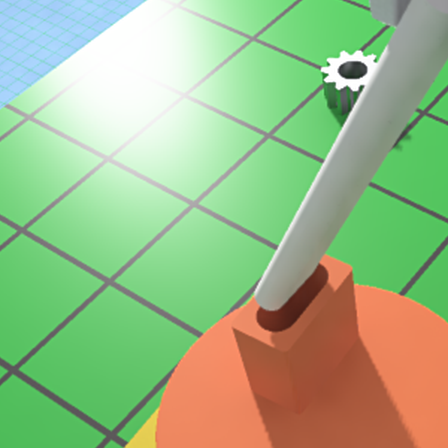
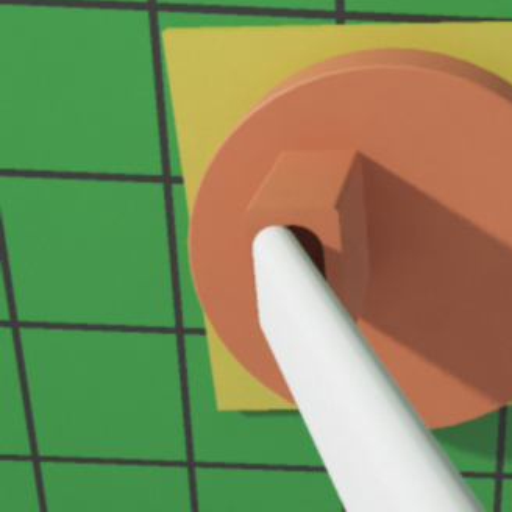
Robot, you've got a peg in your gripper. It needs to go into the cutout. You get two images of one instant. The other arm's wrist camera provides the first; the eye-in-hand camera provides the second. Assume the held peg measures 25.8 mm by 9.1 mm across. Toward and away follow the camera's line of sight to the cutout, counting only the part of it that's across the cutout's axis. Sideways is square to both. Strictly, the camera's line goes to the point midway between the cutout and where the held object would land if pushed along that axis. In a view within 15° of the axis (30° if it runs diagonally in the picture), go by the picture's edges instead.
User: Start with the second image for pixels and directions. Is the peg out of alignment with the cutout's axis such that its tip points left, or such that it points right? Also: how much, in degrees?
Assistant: 20 degrees left

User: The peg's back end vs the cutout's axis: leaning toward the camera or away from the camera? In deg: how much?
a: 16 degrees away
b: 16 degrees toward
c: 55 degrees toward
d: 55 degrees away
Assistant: b

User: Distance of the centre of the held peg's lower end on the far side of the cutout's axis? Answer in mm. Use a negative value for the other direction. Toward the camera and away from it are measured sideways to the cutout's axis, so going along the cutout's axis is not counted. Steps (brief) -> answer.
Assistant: The second image: tip at [277, 281], cutout at [298, 284]
The first image: tip at [285, 279], cutout at [292, 295]
Let g be the gap along the axis, d the offset away from the second image's camera, and s the offset to the right in the second image
s ≈ -4.4 mm
In the second image it looks 1.1 mm out along the axis: 0.52 g + 0.85 d + 0.02 s = 1.1
In the first image it looks 5.1 mm out along the axis: 0.63 g - 0.28 d - 0.72 s = 5.1
Solving: g = 2.9 mm, d = -0.4 mm
Answer: -0.4

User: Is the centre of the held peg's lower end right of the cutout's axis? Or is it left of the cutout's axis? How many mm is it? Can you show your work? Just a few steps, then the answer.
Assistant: Tip at [277, 281], cutout at [298, 284]
Gap along the axis ≈ 2.9 mm
Pushed straight in, it lands at [280, 275]
Its miss has a component of 19.8 px left
Scale that way ≈ 4.53 px/mm
Offset = 19.8 / 4.53 = 4.4 mm
Answer: 4.4 mm left
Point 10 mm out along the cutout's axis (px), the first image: [288, 274]
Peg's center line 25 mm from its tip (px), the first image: [310, 236]
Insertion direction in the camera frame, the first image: [0.02, 0.55, 0.84]
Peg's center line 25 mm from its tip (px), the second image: [304, 328]
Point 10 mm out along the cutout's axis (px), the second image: [288, 307]
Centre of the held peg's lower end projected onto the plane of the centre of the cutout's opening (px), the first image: [286, 285]

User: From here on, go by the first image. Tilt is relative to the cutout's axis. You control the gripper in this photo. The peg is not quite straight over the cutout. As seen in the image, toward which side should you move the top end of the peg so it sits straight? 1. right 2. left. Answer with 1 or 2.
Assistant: 2

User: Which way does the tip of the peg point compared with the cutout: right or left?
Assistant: Left

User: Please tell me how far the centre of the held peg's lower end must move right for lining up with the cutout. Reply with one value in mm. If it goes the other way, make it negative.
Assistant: +1.2
